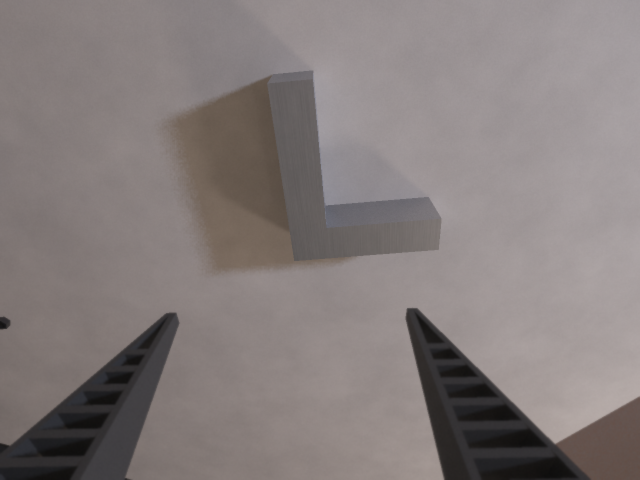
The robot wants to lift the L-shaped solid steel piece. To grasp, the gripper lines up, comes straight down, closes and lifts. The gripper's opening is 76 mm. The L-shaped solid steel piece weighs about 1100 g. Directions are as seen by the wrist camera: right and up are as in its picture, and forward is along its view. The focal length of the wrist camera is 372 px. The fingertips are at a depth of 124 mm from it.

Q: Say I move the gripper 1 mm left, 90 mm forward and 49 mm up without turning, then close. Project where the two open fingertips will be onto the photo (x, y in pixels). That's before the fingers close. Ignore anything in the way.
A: (236, 200) and (368, 197)

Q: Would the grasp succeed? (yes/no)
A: no

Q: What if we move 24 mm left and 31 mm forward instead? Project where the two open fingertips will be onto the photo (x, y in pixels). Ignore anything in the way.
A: (148, 302) and (331, 298)

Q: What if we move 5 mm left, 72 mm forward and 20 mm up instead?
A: (220, 250) and (364, 248)
